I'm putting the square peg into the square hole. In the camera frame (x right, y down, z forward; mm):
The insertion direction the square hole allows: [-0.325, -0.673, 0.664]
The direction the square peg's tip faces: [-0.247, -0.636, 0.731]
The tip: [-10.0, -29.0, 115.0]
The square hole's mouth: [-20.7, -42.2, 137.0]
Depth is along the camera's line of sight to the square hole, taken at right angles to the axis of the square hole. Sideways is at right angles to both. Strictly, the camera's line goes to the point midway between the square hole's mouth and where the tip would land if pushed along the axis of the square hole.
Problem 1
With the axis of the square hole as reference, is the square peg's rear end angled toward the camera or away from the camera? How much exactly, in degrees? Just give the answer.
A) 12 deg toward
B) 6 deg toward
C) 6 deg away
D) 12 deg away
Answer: B

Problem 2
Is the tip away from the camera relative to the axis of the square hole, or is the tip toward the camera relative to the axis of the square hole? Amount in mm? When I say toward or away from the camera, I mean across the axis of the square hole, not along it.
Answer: toward, 5.4 mm

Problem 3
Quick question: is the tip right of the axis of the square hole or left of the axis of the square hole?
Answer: right

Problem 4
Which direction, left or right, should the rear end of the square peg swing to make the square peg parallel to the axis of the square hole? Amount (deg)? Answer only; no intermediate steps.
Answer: right, 3 deg
